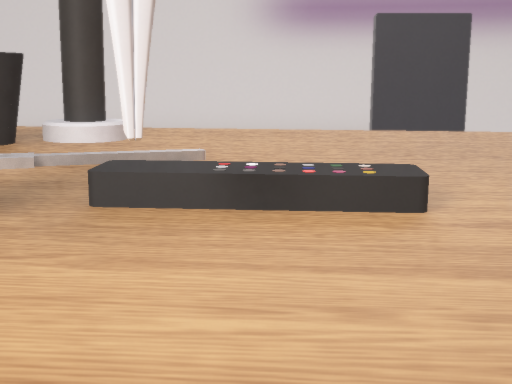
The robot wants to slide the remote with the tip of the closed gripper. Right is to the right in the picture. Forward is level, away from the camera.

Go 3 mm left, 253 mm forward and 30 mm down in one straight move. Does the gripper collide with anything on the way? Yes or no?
No
